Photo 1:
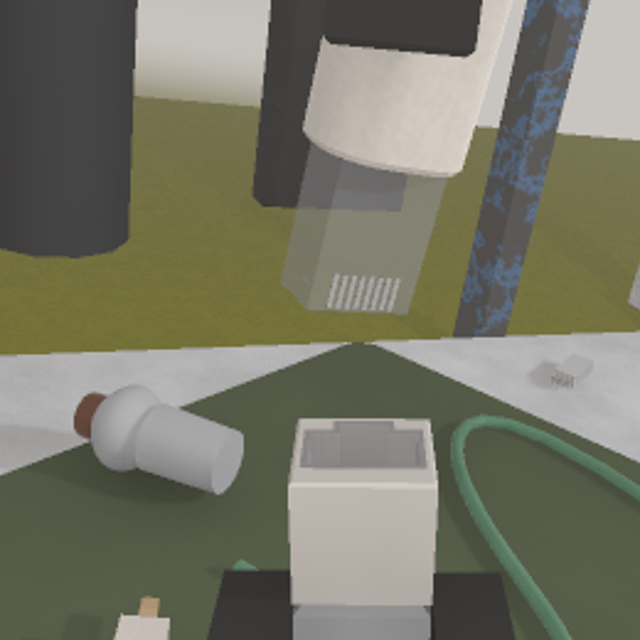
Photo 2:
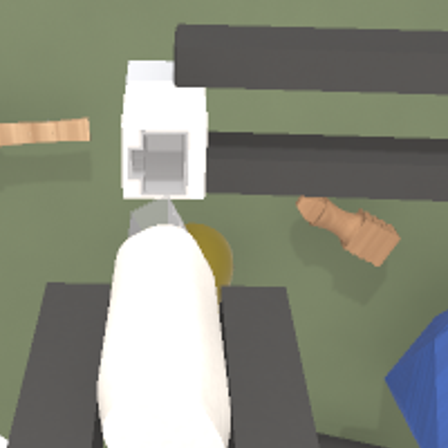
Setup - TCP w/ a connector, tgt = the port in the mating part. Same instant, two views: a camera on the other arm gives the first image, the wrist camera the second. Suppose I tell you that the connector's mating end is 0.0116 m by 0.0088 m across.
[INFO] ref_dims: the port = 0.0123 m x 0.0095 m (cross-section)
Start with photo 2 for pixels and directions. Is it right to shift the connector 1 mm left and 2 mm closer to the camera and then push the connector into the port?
No. Swing the connector's back end 13.7 deg farther from the camera, pivoting on its leading end. Roll it 28.0 deg clockwise, as seen from its back end. Then make that move, and slide it straight in.
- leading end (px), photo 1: (343, 300)
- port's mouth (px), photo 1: (363, 448)
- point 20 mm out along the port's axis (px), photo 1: (365, 277)
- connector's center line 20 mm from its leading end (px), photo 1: (395, 100)
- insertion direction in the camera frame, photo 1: [-0.01, 0.88, 0.47]
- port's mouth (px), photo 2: (163, 164)
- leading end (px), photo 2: (165, 232)
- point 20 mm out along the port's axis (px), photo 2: (162, 229)
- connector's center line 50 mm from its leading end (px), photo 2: (164, 418)
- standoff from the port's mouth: 18 mm
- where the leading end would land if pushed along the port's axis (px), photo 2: (166, 174)
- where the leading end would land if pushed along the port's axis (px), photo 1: (344, 450)

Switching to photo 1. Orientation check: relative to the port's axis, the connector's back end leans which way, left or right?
right
